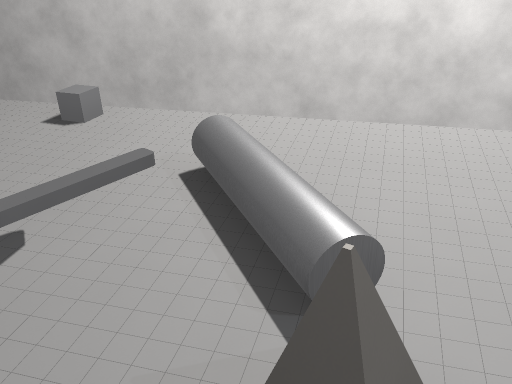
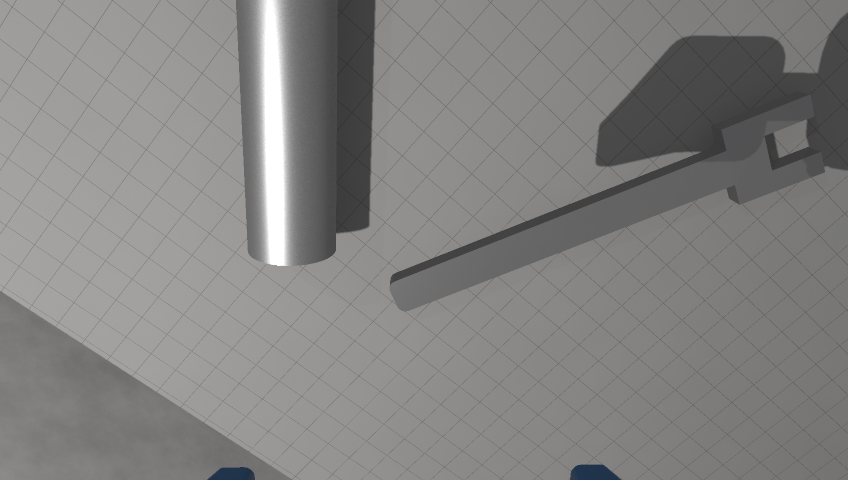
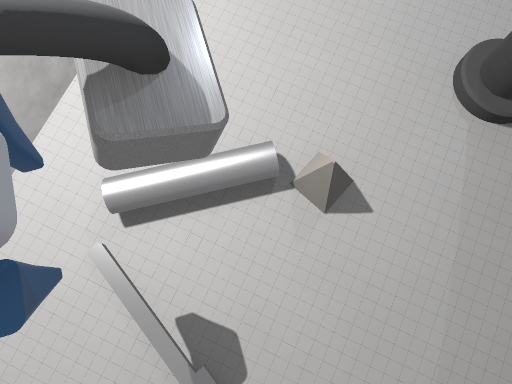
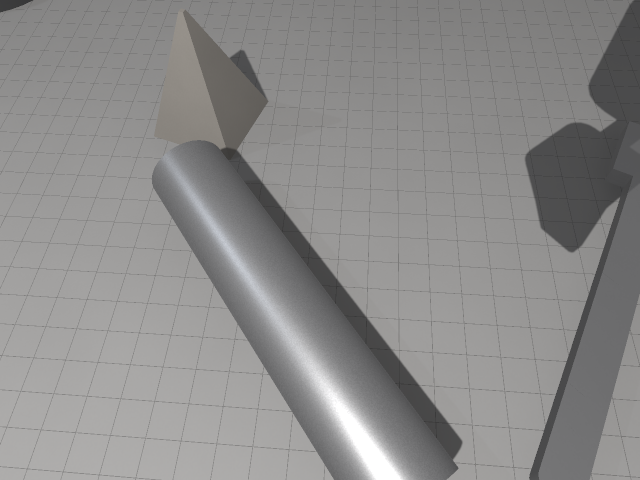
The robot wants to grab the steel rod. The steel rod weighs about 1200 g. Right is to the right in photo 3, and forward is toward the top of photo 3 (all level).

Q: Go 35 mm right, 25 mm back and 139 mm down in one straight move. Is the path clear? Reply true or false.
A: true
